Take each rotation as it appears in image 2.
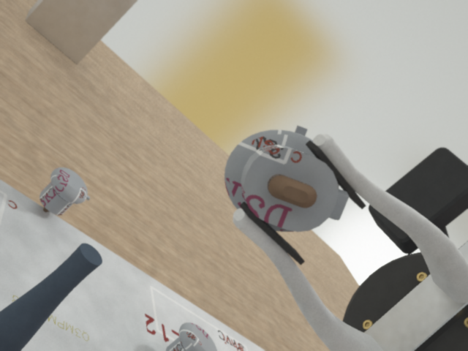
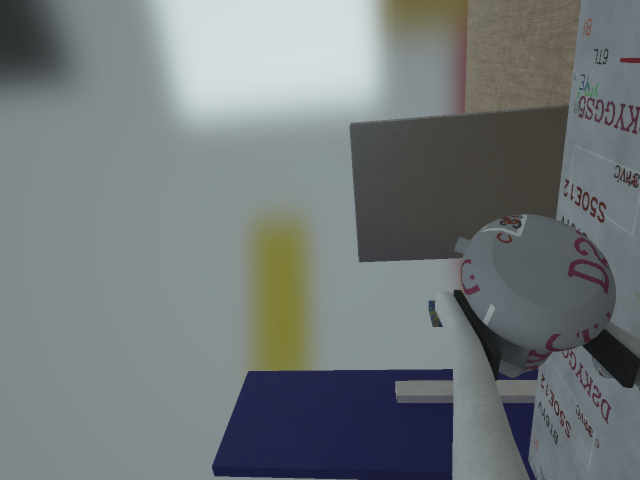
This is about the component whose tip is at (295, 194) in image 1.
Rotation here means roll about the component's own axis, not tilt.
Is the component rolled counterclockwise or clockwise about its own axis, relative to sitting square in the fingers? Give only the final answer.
clockwise

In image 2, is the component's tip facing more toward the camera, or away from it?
away
